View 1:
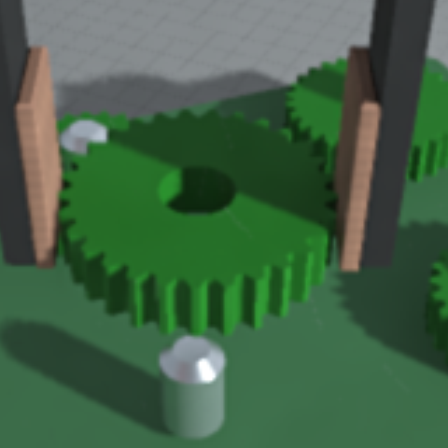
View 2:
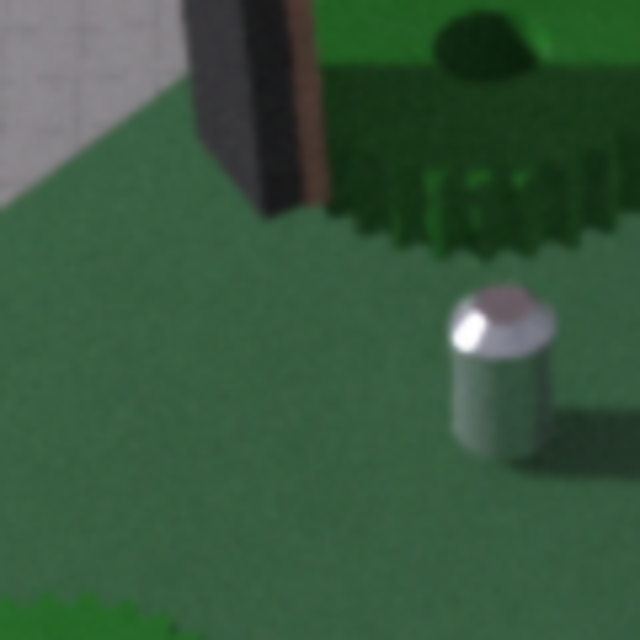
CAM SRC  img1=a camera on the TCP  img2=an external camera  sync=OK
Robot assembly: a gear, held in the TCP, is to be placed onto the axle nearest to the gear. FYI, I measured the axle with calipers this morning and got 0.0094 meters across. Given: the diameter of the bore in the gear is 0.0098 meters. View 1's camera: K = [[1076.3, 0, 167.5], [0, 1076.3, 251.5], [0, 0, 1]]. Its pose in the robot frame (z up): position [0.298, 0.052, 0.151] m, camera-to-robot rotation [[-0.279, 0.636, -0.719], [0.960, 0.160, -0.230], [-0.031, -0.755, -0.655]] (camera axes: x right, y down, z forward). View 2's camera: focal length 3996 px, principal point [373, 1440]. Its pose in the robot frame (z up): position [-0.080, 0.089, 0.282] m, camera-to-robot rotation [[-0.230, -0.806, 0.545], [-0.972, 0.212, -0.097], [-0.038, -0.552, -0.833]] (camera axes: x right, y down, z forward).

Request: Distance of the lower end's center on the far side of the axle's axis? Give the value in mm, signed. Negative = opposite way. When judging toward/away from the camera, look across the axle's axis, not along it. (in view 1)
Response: 0.7

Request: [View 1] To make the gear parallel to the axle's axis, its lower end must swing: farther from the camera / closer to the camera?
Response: Closer
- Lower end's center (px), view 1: [197, 238]
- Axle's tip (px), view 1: [191, 349]
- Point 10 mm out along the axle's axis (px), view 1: [190, 298]
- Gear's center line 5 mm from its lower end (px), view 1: [197, 209]
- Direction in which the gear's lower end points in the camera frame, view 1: [0.02, 0.74, 0.68]
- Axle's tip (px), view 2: [503, 304]
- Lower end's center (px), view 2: [493, 127]
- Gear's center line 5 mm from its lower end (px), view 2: [491, 77]
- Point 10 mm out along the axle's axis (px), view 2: [502, 214]
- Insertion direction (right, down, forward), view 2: [0.04, 0.55, 0.83]
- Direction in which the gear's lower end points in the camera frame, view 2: [0.06, 0.57, 0.82]
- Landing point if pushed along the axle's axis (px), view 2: [496, 313]
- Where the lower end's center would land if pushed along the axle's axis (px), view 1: [199, 345]
